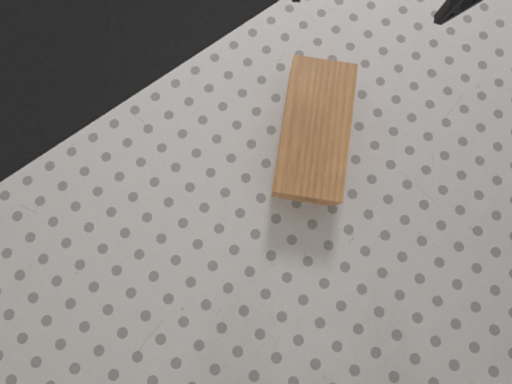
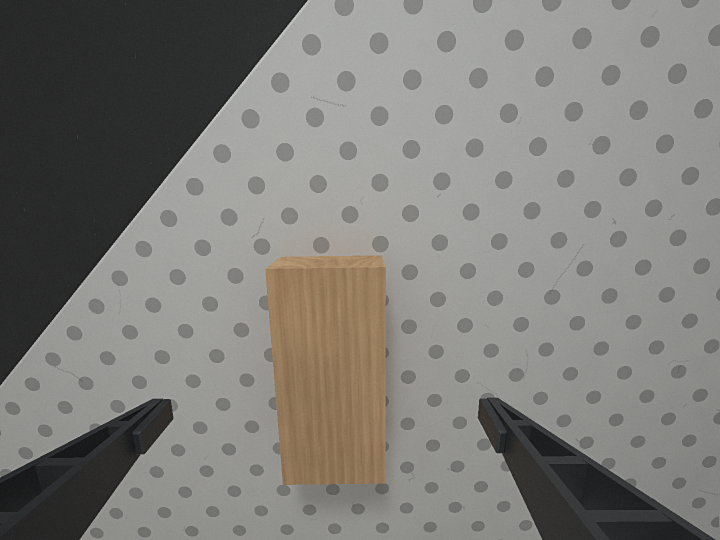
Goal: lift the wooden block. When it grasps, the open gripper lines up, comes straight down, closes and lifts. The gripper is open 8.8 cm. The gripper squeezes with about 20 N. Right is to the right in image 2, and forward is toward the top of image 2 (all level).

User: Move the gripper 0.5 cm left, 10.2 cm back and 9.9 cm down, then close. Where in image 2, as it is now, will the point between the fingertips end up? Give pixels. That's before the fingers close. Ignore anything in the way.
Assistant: (336, 450)

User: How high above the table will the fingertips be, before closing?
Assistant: 2.2 cm

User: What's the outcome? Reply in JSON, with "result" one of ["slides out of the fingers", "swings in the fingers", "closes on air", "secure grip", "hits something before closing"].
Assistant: {"result": "secure grip"}
